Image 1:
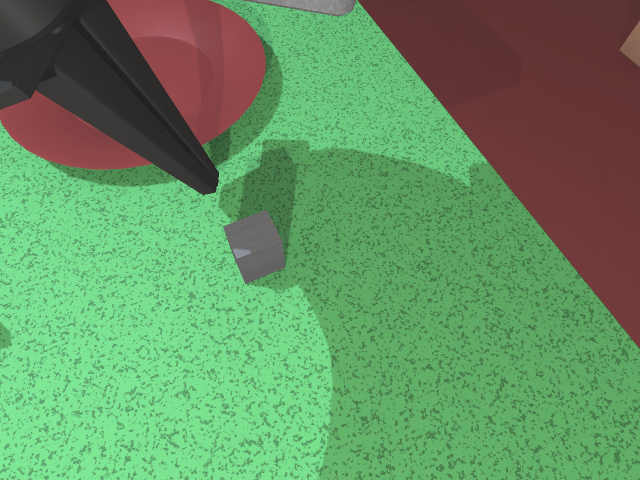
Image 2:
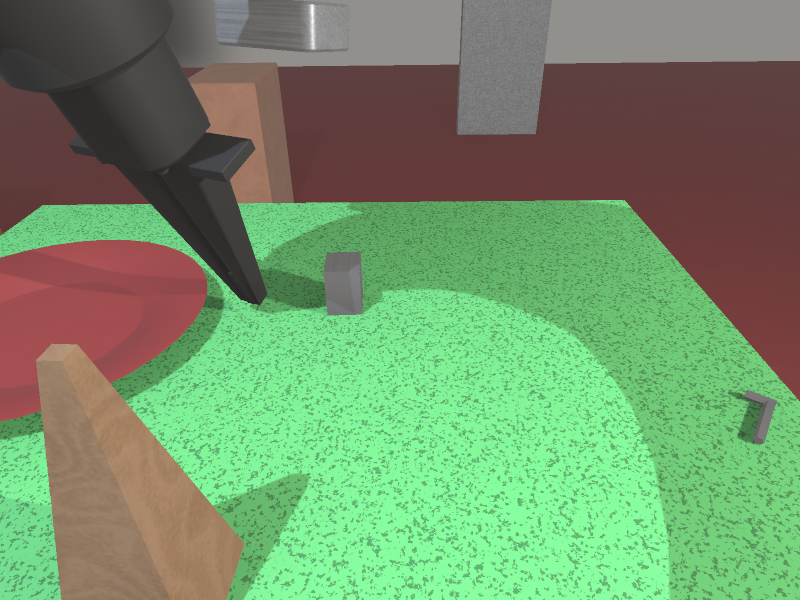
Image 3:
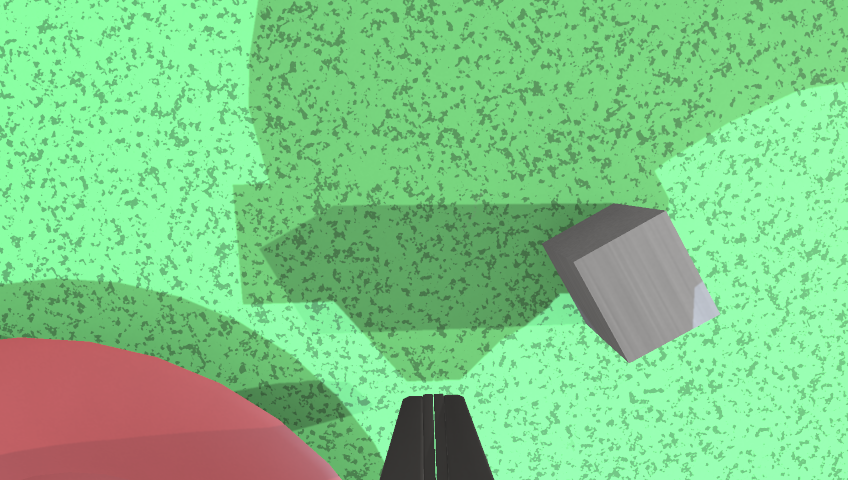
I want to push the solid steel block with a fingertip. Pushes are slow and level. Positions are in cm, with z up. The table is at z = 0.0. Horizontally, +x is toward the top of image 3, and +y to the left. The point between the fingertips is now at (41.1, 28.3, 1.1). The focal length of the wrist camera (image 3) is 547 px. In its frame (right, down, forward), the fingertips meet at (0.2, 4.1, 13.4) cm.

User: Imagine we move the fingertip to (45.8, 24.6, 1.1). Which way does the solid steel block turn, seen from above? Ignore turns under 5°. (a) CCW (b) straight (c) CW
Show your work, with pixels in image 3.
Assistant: The push goes from (433, 406) to (589, 217).
In image 3, it goes mostly up.
The center of mass is at (620, 274). Projected to the push's height, it's at (614, 271).
The push's line passes left of the center of mass.
Pushing up, left of the center of mass, turns it clockwise.
Answer: c

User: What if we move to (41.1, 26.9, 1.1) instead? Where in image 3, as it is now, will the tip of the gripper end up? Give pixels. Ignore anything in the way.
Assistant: (491, 407)
